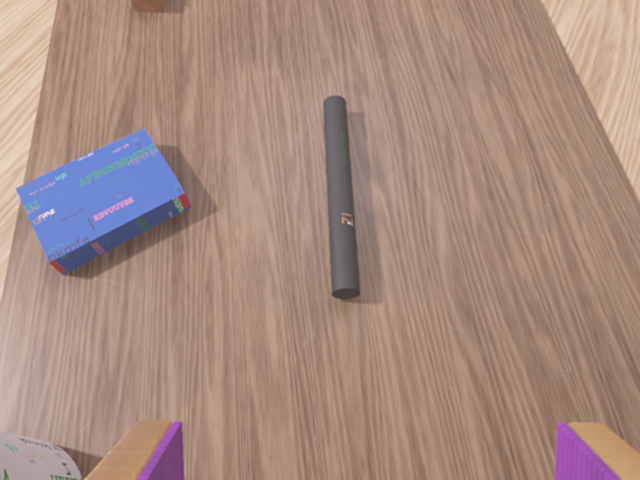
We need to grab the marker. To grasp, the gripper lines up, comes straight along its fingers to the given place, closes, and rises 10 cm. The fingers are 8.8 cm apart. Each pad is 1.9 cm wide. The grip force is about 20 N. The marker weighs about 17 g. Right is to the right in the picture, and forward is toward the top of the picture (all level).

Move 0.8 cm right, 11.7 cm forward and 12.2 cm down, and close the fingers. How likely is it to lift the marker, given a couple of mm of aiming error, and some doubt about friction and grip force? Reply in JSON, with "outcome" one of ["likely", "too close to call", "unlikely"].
{"outcome": "too close to call"}
